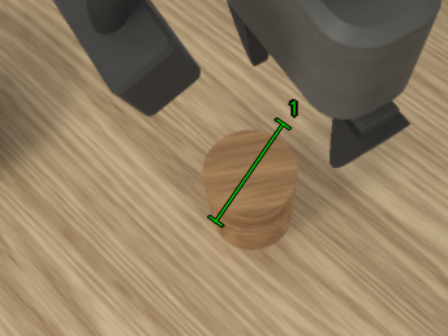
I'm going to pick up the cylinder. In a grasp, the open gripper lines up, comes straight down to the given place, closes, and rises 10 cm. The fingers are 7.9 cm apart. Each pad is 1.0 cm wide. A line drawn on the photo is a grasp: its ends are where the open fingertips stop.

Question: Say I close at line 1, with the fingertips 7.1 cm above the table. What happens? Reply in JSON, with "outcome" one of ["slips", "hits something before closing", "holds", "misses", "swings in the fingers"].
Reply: {"outcome": "misses"}
